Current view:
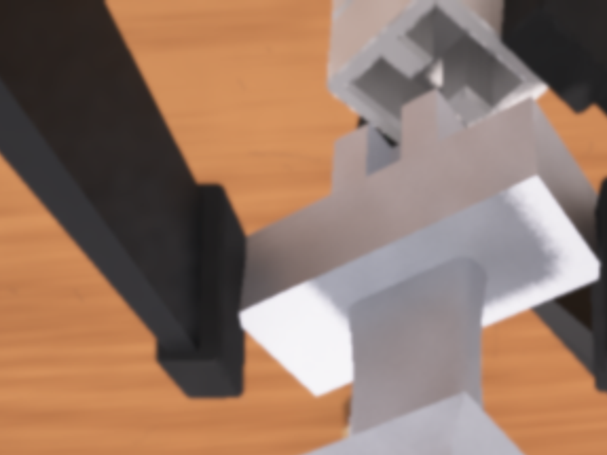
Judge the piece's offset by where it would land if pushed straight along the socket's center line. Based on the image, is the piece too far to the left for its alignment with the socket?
Yes
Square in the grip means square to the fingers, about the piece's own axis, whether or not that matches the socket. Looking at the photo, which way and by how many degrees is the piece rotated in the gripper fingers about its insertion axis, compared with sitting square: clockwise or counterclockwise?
counterclockwise, 30°
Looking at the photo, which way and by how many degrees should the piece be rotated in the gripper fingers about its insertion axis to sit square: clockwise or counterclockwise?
clockwise, 30°
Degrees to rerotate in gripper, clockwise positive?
+30°
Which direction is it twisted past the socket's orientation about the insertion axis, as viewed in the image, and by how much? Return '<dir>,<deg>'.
clockwise,15
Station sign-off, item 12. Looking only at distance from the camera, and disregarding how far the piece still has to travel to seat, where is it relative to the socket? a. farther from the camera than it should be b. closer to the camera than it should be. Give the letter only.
a
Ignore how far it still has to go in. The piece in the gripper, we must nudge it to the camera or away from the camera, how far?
To the camera, 3.5 mm.
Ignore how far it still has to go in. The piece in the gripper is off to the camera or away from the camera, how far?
Away from the camera, 3.5 mm.
